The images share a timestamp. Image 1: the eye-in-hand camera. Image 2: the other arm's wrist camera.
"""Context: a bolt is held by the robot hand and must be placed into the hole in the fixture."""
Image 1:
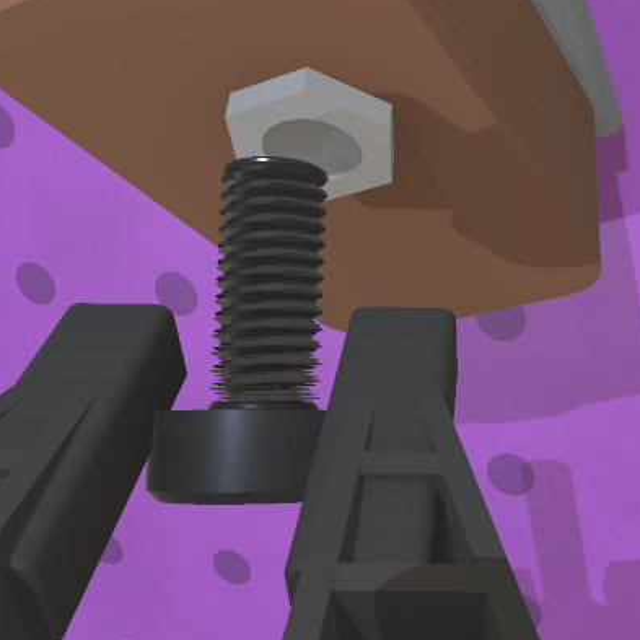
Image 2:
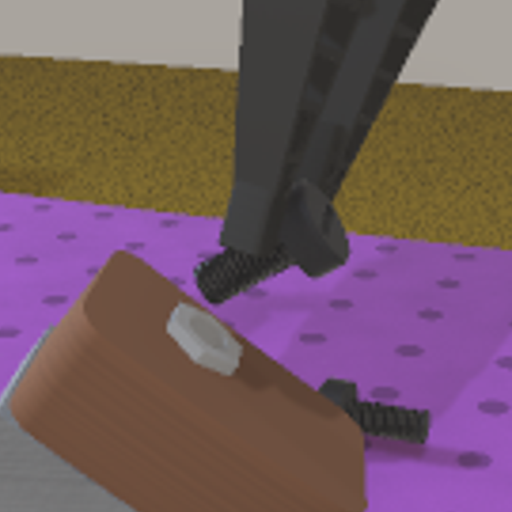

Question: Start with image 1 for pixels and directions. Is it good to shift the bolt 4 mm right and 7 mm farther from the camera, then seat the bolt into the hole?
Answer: Not yet. Swing the bolt's back end 7° left and 19° closer to the camera, pivoting on its tip. Then make that move, and slide it straight in.
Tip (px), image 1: (276, 170)
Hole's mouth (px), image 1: (312, 151)
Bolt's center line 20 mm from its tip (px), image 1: (267, 345)
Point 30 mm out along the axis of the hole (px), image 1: (277, 366)
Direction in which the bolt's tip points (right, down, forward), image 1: [-0.01, -0.98, 0.20]
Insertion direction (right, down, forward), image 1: [0.00, -0.85, 0.53]
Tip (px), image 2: (206, 285)
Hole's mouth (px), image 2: (209, 333)
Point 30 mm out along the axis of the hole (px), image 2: (282, 247)
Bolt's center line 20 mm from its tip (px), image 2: (271, 250)
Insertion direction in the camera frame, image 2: [-0.66, 0.74, 0.11]
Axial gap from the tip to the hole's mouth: 9 mm
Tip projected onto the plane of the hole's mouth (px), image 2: (185, 311)
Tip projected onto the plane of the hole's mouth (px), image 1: (287, 109)
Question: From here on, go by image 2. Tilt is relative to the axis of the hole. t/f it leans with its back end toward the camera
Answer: true
